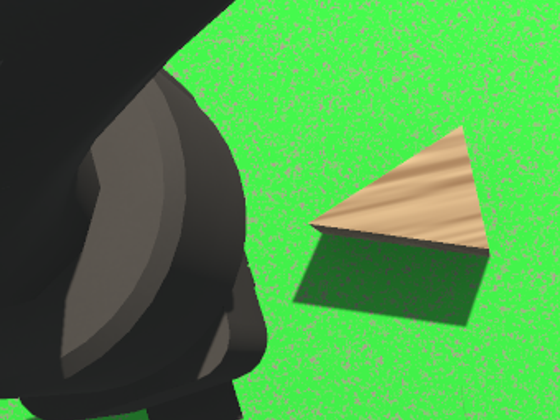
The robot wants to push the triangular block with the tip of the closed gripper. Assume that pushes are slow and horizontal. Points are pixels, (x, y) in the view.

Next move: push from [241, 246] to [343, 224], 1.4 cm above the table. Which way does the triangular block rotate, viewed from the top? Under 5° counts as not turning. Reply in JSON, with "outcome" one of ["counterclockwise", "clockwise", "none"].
{"outcome": "none"}
